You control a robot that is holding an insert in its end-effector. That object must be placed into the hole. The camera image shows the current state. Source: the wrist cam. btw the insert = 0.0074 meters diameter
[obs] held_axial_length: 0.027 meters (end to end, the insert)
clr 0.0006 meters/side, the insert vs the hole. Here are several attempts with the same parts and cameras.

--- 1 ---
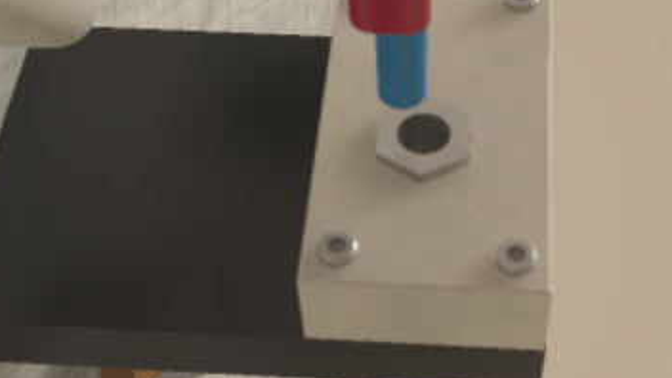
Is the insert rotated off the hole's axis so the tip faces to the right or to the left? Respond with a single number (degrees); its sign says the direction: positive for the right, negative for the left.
0

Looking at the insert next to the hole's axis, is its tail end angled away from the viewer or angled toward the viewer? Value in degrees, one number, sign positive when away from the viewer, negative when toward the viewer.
-2

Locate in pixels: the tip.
[402, 90]

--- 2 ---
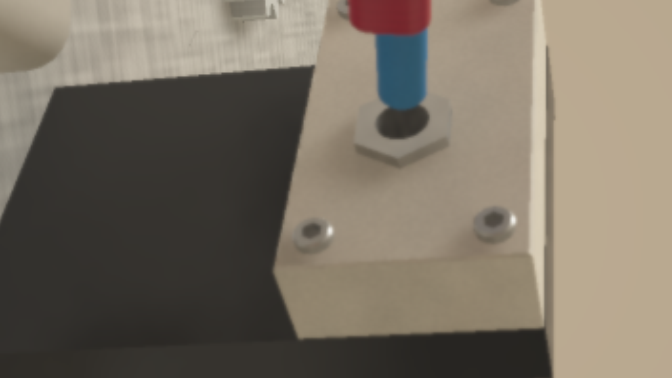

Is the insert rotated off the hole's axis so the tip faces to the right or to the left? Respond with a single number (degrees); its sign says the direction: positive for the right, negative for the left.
-8

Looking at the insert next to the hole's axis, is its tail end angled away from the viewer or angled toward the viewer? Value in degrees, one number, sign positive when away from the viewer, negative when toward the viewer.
-11

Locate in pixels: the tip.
[402, 90]

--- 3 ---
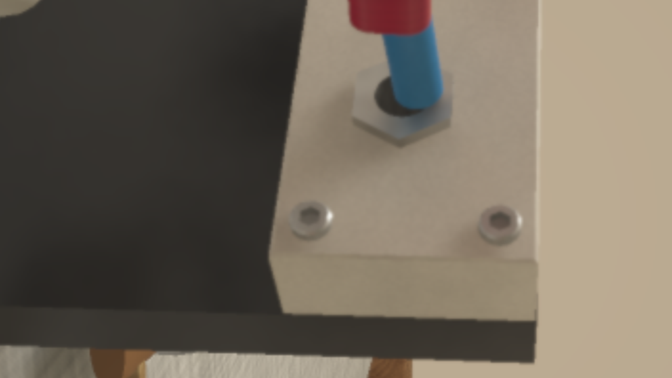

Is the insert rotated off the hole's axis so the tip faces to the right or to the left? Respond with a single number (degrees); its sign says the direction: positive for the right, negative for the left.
4

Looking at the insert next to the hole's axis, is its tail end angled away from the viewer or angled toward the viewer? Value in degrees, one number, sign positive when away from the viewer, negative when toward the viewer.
0

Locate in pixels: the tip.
[418, 89]

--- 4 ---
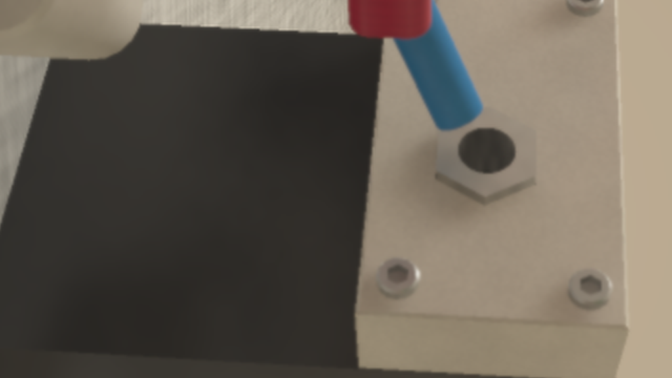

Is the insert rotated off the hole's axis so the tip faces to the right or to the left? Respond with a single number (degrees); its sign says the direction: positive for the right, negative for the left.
26

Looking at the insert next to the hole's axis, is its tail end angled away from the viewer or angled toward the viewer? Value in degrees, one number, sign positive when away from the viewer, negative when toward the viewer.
21

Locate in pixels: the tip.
[459, 115]
